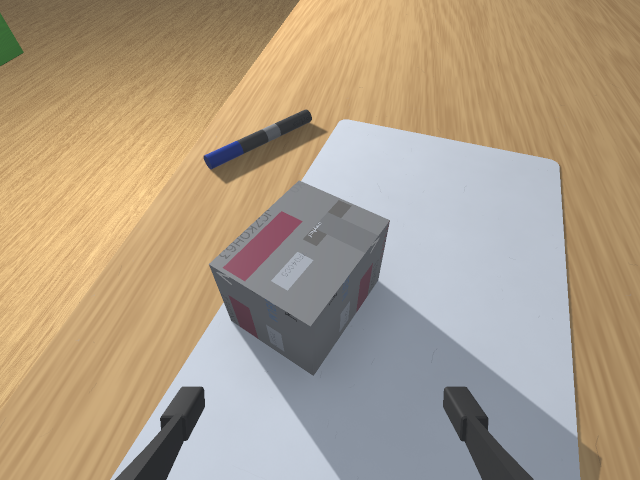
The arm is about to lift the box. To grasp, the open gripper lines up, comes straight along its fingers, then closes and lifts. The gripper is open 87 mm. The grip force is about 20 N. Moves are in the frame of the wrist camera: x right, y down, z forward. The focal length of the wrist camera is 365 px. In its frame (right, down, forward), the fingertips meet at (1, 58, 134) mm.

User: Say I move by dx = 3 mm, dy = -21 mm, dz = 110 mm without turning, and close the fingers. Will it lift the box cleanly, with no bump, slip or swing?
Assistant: No.

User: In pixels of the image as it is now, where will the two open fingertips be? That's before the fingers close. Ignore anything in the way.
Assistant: (261, 295) and (392, 295)

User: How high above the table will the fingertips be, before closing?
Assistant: 41 mm

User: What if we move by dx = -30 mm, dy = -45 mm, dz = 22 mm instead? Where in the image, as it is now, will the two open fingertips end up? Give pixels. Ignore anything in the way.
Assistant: (151, 270) and (354, 269)

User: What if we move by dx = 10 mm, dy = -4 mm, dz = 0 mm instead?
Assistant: (231, 385) and (469, 385)

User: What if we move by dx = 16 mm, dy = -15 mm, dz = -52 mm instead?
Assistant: (202, 428) and (592, 429)

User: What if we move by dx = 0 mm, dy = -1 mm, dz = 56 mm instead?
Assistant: (239, 349) and (406, 349)

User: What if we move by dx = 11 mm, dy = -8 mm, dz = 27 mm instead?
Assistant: (249, 352) and (447, 352)

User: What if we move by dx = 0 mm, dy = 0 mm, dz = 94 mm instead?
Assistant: (252, 332) and (392, 332)

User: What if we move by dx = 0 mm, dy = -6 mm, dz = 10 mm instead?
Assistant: (213, 371) and (434, 371)

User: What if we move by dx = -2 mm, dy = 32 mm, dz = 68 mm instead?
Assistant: (239, 402) and (397, 402)
